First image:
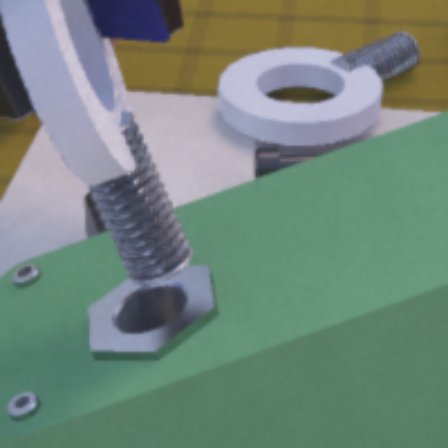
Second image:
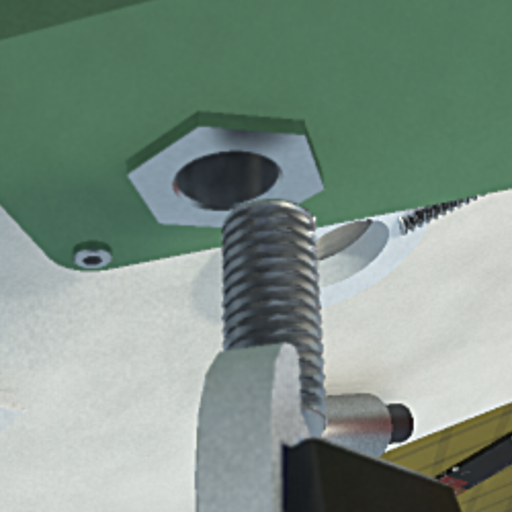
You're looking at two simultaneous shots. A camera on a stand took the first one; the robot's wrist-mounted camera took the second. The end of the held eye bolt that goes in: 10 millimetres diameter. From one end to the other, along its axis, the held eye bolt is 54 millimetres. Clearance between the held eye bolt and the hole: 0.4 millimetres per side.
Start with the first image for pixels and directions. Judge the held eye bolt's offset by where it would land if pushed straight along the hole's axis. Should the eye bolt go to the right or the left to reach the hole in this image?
The left

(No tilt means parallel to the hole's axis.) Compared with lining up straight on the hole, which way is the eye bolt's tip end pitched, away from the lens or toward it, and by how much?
Toward the lens, 7°

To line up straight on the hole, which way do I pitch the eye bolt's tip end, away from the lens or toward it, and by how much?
Away from the lens, 7°
